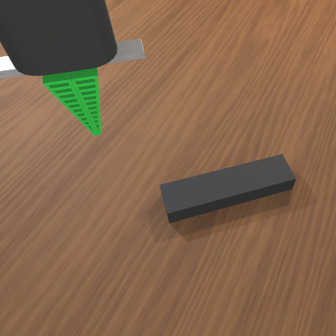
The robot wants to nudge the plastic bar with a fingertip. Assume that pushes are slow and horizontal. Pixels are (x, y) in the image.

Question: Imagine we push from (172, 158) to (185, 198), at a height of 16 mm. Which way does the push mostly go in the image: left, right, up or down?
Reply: down

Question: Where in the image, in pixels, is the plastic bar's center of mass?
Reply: (228, 187)

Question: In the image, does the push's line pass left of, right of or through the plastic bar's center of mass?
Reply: Left of it

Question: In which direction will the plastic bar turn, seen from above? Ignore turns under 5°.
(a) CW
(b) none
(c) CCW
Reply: c
